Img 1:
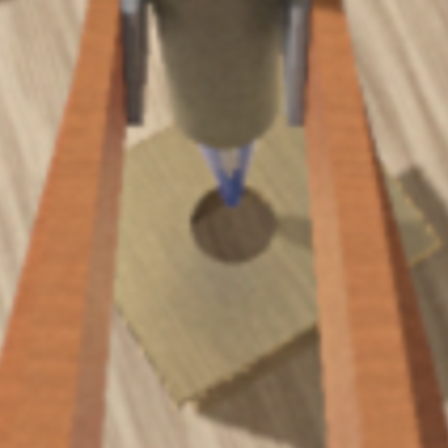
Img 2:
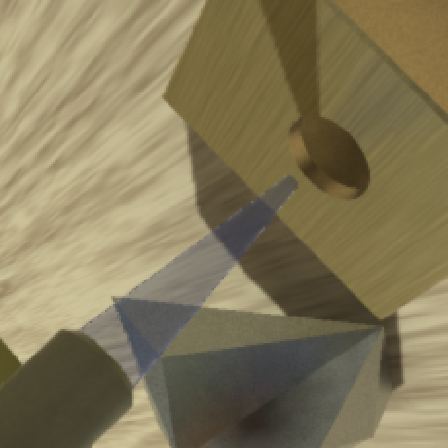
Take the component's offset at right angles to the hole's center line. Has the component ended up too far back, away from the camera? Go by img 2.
Yes

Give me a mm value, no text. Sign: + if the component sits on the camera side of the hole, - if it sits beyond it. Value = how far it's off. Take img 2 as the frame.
-1.5

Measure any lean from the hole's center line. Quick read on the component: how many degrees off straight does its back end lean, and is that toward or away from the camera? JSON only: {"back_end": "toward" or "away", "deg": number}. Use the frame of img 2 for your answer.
{"back_end": "away", "deg": 2}

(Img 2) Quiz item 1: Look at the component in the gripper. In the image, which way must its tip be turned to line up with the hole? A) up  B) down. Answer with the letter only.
B
